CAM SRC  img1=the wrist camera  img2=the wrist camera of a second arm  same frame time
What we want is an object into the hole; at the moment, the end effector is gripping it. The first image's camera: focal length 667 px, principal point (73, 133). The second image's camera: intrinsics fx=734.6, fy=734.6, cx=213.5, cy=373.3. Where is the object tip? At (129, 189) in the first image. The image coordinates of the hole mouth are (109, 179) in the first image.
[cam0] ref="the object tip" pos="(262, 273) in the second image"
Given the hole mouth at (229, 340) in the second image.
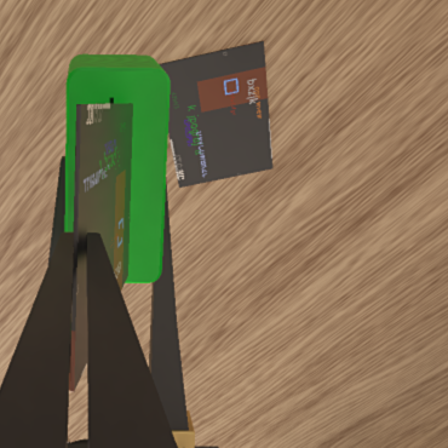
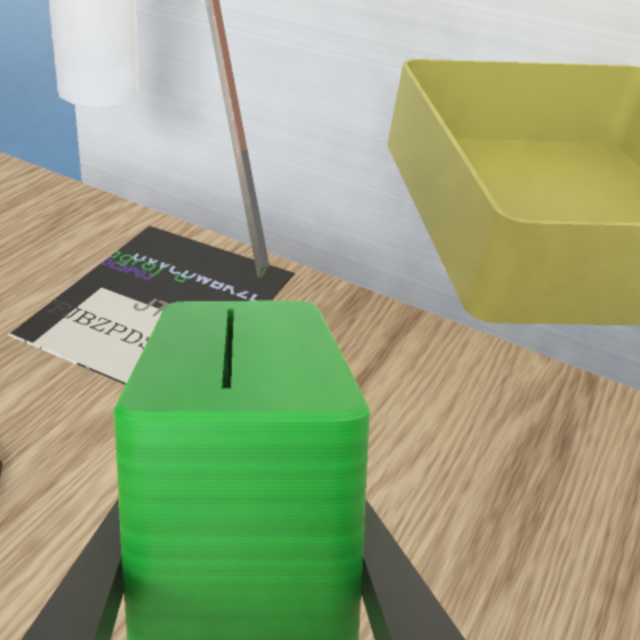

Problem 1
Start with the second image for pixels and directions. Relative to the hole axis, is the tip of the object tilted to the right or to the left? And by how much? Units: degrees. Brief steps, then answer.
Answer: Tip at (262, 273)
30 mm back along its center line: (227, 91)
If it were straight, that would be at (263, 81)
The difference has a component of 35.3 px to the left
At about 6.29 px/mm, that's 35.3 / 6.29 = 5.6 mm
Its tail end leans asin(5.6 / 30) = 11° that way, so its tip points to the right
Answer: 11° right
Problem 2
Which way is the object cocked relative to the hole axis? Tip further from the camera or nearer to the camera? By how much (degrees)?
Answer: 10° nearer
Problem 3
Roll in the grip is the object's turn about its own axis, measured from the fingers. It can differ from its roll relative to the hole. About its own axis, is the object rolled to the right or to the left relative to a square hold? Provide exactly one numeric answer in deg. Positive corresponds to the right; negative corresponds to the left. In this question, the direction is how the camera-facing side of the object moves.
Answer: -1
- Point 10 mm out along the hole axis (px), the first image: (110, 188)
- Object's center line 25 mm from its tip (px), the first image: (118, 201)
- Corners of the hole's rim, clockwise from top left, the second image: (227, 309), (234, 309), (231, 386), (221, 386)
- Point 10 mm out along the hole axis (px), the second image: (228, 282)
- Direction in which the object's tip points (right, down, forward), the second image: [0.19, 0.98, 0.10]
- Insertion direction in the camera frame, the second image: [0.02, 0.96, 0.28]
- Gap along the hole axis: 11.4 mm
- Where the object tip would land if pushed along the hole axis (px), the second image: (262, 340)
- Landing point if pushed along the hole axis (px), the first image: (127, 179)
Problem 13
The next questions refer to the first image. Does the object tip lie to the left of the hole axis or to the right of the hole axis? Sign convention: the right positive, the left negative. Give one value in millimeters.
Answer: 5.6
